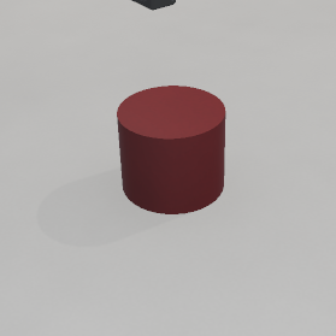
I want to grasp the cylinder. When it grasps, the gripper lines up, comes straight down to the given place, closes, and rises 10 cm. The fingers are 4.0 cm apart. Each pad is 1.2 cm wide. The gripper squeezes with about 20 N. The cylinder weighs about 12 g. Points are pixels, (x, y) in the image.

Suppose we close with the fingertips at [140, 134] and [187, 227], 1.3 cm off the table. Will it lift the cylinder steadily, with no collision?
No
